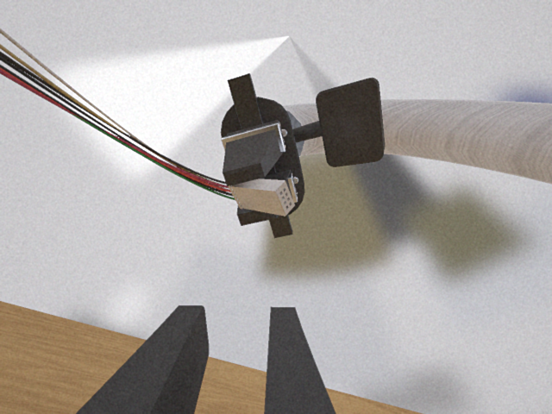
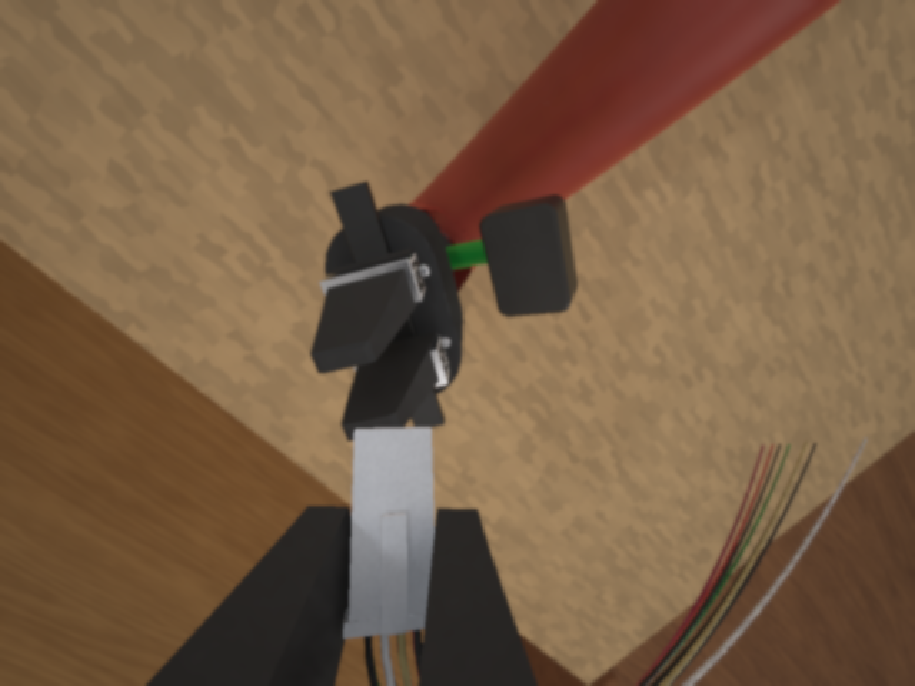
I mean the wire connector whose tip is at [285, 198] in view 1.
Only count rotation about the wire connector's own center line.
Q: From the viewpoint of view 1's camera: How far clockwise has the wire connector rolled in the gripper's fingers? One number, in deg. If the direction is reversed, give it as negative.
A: -13
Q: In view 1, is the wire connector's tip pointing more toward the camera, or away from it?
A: toward
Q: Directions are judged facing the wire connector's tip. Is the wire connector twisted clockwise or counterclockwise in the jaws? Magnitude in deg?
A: 13 degrees counterclockwise
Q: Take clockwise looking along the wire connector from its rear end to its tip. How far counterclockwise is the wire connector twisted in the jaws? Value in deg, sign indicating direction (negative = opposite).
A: -13
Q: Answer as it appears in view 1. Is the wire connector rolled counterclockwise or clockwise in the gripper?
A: counterclockwise
